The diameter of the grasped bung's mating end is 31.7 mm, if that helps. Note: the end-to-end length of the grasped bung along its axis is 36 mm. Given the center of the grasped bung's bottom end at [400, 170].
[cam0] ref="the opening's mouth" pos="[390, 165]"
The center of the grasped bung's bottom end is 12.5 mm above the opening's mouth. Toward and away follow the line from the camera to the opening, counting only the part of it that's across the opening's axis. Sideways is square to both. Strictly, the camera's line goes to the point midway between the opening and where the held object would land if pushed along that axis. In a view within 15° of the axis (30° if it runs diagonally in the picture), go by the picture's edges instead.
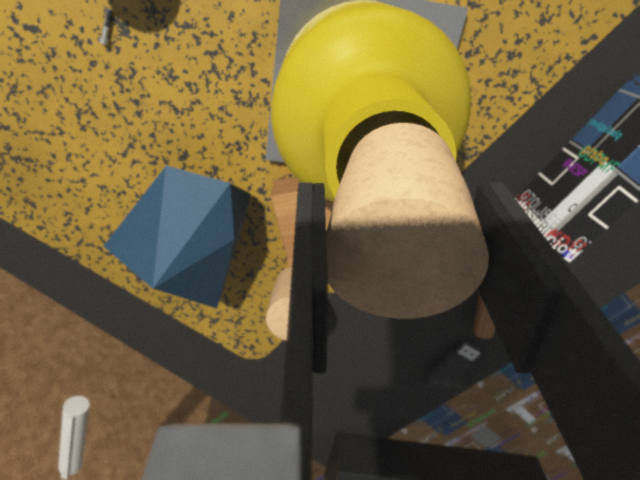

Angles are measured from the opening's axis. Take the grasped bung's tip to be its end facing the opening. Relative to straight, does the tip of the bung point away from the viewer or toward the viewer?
toward

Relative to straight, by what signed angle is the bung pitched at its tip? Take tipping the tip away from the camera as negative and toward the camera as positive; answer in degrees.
+7°

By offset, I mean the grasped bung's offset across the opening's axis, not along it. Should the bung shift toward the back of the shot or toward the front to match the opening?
Toward the back

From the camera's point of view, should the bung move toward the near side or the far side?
Toward the far side.

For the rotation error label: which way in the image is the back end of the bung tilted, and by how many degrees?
Left, 12°

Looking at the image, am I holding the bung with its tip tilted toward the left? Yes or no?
No
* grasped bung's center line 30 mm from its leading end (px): [401, 245]
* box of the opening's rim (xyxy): [336, 110, 445, 214]
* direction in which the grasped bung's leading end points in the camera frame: [0.13, -0.65, 0.75]
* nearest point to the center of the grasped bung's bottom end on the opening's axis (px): [397, 182]
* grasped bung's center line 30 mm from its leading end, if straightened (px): [423, 223]
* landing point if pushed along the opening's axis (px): [392, 155]
